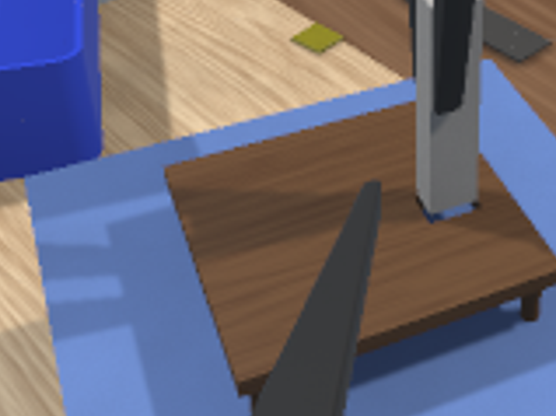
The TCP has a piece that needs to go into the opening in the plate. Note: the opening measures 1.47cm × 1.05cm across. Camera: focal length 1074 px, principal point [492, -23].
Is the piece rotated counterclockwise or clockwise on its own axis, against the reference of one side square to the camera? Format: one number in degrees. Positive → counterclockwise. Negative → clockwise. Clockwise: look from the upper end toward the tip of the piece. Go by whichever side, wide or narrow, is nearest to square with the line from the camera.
25
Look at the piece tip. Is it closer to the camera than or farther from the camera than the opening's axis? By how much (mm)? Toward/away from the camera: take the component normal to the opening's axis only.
farther, 0.1 mm
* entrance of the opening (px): [447, 202]
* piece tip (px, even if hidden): [446, 197]
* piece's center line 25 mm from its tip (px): [447, 121]
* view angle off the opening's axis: 47°
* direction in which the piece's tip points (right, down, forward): [-0.03, 0.86, 0.51]
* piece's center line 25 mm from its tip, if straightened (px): [447, 121]
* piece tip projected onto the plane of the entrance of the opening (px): [446, 202]
